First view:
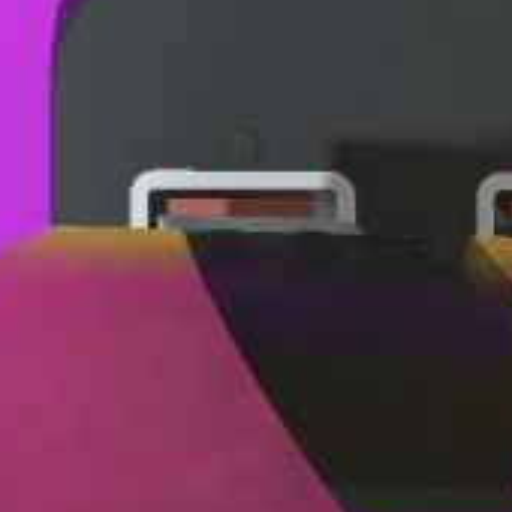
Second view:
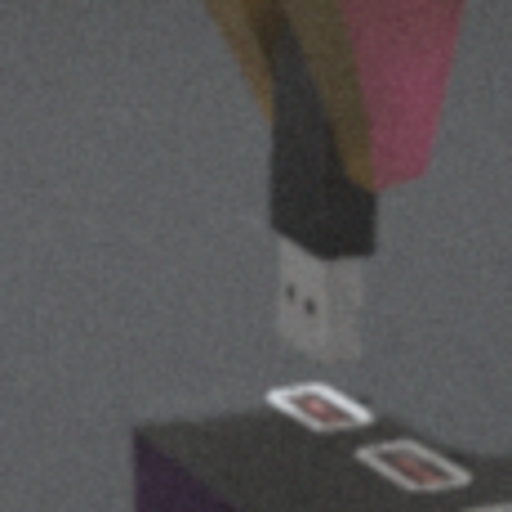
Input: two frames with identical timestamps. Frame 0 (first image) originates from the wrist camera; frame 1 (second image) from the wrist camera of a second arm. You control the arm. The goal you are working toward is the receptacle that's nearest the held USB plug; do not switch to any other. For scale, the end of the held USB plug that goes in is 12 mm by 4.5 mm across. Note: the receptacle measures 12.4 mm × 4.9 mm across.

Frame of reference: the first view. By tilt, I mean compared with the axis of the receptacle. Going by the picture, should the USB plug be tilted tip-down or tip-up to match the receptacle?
tip-up
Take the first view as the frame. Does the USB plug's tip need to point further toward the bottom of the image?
No
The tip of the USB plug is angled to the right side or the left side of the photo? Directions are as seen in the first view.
It is angled to the left side.
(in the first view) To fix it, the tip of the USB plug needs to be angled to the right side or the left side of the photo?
It needs to be angled to the right side.
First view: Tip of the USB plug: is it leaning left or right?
Left.
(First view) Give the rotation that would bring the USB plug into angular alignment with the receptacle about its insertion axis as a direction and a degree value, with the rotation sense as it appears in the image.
anticlockwise 2 deg
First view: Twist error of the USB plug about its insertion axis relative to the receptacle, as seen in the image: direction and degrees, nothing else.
clockwise 2°
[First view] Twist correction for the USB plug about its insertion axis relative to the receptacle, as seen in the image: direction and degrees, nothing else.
counterclockwise 2°
